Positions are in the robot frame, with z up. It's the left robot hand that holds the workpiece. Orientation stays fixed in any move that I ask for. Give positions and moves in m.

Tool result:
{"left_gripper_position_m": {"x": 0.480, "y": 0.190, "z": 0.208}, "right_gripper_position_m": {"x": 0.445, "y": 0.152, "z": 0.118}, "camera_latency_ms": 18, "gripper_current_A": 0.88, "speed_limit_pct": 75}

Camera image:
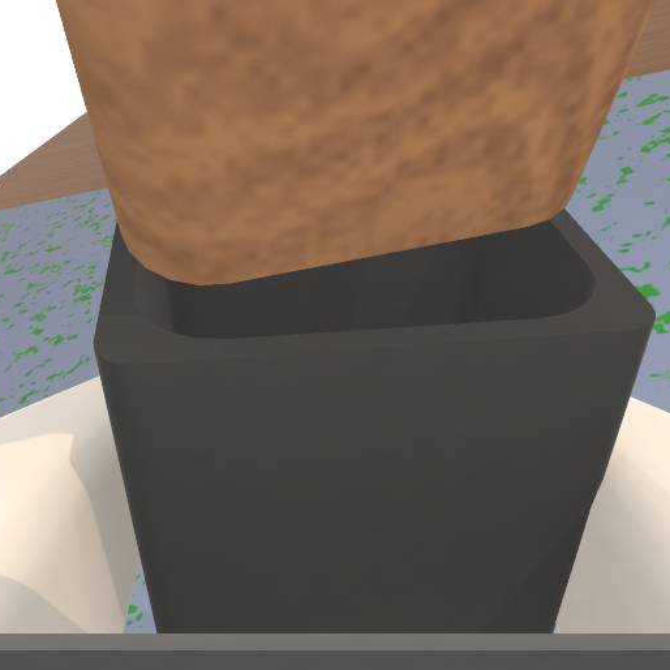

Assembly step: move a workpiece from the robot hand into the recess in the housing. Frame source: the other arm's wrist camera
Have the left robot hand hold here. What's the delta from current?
{"x": 0.000, "y": 0.000, "z": 0.000}
